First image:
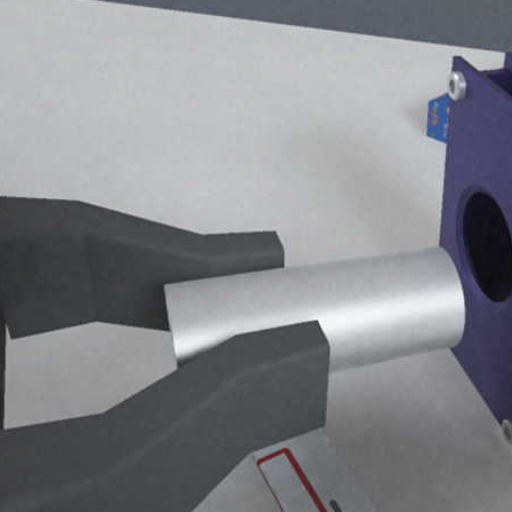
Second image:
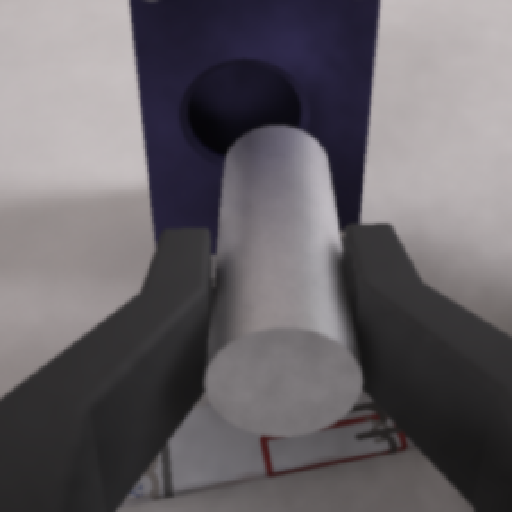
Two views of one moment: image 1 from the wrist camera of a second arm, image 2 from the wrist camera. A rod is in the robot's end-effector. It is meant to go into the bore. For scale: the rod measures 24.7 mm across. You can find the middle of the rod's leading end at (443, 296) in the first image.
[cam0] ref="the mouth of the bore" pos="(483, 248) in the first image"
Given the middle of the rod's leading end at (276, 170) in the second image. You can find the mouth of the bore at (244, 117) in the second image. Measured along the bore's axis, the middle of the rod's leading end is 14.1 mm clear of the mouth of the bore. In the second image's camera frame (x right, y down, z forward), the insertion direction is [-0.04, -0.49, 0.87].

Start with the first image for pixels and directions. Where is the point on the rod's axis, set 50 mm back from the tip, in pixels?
(222, 335)

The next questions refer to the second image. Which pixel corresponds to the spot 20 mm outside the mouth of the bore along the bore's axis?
(246, 165)

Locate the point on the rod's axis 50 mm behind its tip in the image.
(282, 337)

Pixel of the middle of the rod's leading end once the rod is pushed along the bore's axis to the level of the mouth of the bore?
(273, 137)

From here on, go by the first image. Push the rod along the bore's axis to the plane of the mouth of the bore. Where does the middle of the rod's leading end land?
(494, 284)

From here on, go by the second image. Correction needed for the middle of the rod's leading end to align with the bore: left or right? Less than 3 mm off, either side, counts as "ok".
left

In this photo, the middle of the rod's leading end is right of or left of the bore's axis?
right

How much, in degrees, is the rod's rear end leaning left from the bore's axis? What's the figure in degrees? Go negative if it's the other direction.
+2

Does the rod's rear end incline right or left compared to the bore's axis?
left

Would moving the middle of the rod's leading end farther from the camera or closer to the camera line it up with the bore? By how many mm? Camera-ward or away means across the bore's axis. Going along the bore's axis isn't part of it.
closer, 6.6 mm

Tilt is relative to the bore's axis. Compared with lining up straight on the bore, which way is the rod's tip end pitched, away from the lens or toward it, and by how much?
Away from the lens, 3°

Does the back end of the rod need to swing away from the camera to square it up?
Yes

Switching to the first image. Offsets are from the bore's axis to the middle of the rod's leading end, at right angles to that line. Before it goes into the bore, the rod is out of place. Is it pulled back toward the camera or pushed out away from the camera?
Pulled back

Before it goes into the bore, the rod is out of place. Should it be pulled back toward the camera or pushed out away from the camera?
Pushed out
